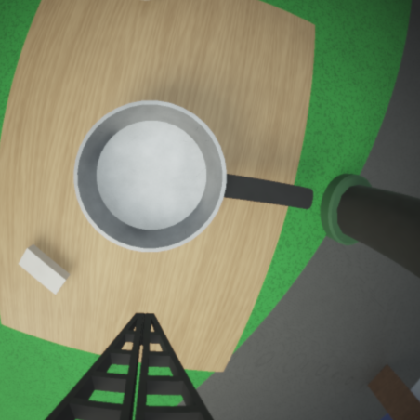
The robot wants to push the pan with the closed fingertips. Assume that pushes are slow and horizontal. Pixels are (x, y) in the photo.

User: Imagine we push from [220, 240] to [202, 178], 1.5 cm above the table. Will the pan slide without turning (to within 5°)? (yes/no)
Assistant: no

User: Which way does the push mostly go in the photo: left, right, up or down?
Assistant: up
